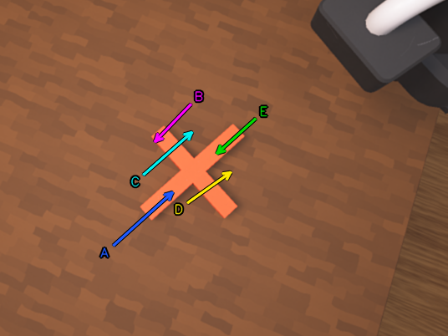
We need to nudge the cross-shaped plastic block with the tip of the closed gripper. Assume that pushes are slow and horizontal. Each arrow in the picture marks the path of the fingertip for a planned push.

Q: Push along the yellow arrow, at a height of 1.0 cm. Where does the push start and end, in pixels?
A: From (187, 202) to (230, 172)

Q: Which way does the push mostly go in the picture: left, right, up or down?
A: right

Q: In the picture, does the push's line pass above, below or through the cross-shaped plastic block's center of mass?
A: Below it

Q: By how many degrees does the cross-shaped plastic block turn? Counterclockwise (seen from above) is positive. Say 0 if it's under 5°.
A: 30
